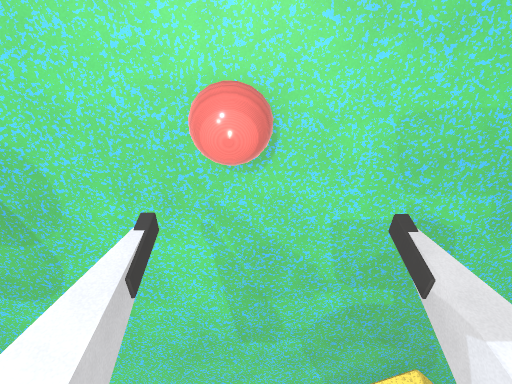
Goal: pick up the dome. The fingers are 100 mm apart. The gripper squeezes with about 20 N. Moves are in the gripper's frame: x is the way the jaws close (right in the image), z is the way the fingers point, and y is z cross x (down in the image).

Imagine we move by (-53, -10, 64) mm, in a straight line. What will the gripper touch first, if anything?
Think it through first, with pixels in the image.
Path of the gripper's tip: (274, 222) to (176, 134)
Height above the table: 36 mm to -28 mm
After 47 mm, a finger hits the table at (110, 157).
Answer: The table
